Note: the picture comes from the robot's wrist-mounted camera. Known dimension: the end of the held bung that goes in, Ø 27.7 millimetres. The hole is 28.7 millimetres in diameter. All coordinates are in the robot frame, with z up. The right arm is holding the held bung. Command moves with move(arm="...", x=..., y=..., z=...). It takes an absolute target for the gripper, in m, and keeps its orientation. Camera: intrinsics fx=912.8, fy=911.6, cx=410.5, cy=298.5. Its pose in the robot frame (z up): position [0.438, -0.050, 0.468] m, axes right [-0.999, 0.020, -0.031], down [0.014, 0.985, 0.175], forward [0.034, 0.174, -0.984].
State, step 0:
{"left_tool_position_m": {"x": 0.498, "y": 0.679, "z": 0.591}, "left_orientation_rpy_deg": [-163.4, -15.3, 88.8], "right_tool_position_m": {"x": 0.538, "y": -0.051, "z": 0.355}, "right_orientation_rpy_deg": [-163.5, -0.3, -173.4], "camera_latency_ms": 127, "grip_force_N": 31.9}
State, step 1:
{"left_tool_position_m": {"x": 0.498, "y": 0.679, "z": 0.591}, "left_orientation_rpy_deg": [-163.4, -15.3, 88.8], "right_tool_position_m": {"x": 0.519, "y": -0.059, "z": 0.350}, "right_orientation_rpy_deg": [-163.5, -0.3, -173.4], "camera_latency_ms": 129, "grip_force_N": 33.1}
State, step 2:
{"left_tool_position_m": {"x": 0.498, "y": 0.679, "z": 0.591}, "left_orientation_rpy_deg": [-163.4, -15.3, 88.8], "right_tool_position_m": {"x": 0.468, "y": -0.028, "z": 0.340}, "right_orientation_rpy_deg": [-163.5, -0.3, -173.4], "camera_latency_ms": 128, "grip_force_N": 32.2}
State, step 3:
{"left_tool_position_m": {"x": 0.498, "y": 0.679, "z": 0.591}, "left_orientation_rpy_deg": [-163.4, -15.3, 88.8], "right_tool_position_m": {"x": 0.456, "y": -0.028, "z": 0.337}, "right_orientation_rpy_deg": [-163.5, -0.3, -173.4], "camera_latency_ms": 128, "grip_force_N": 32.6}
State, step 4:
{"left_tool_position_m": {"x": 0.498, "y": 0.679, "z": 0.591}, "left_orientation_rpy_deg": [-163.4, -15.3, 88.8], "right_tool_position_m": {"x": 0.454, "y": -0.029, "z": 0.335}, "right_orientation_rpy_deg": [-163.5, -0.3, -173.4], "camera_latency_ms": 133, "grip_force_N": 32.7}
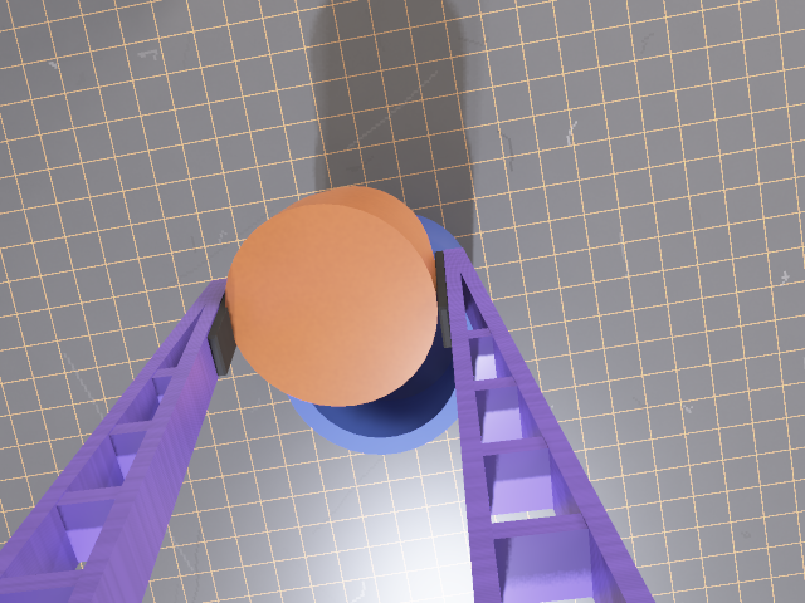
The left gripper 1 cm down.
move(arm="left", x=0.498, y=0.679, z=0.581)

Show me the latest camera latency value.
133 ms

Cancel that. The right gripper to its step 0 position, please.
move(arm="right", x=0.538, y=-0.051, z=0.355)

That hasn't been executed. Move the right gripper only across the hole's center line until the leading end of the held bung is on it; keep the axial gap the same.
move(arm="right", x=0.452, y=-0.010, z=0.335)
